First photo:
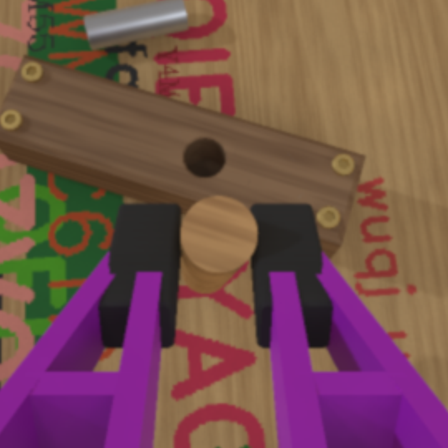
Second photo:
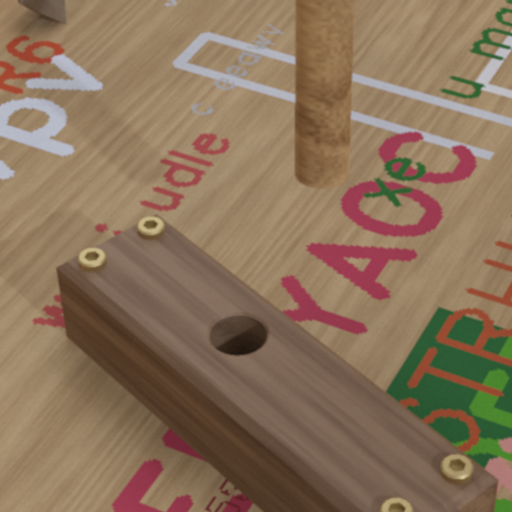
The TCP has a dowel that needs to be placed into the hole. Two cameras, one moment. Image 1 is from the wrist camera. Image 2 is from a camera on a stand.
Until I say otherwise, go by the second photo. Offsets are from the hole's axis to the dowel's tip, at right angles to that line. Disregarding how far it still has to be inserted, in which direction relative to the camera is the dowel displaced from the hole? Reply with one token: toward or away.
away

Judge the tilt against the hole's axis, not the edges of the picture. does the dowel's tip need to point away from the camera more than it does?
yes

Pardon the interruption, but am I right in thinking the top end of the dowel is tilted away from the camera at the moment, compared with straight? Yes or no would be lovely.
Yes

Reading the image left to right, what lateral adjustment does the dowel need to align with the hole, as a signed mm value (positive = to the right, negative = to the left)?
-17.1 mm

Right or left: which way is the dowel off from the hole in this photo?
It's off to the right.
